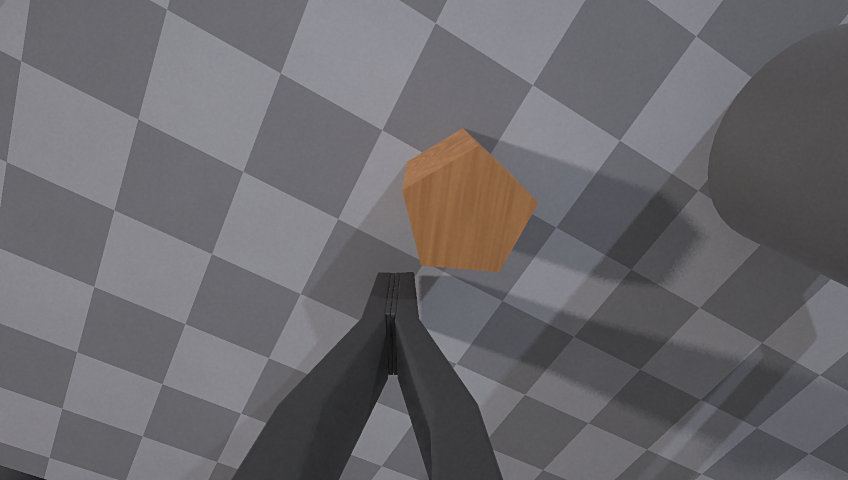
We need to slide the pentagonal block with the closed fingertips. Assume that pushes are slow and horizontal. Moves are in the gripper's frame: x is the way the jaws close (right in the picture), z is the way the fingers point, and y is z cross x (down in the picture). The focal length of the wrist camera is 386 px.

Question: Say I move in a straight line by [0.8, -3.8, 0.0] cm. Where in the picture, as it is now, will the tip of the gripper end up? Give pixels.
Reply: [417, 203]

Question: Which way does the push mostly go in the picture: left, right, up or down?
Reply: up

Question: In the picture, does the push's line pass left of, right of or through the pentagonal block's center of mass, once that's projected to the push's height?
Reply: Left of it

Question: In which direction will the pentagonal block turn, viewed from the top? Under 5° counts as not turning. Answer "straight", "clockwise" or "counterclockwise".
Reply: clockwise

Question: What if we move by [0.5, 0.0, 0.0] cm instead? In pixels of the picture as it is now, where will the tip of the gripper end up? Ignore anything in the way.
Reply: [411, 299]
